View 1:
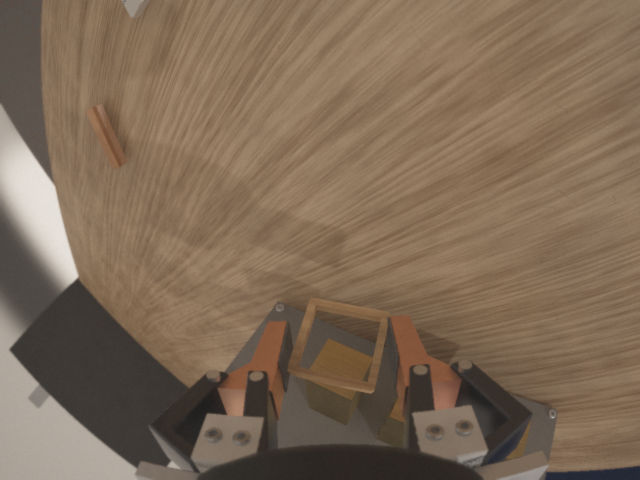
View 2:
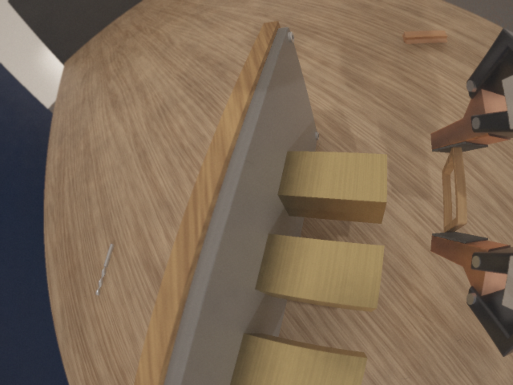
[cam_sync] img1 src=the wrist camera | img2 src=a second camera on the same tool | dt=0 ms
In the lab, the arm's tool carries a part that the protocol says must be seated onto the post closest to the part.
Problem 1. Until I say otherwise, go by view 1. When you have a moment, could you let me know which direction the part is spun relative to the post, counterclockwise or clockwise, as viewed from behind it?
Counterclockwise
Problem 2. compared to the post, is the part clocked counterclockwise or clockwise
counterclockwise
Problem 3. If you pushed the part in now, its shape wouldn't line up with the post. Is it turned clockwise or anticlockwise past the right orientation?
It's turned anticlockwise past it.
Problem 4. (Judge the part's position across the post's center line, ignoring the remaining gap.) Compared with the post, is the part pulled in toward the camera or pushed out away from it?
Pulled in
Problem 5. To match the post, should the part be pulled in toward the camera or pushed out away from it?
Pushed out
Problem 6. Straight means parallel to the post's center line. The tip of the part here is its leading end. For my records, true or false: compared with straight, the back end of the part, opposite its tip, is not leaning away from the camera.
True
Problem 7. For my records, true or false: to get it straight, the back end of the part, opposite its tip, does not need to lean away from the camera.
False
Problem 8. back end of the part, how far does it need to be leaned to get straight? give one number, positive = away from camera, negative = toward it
+6°
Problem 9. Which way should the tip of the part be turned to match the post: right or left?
Left
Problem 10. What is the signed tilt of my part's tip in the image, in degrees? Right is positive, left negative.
3°
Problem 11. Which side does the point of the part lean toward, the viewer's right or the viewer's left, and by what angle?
The viewer's right, 3°
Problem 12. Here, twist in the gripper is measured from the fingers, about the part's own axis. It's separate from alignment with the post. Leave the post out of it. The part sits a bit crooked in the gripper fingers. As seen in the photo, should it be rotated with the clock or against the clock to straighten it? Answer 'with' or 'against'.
against
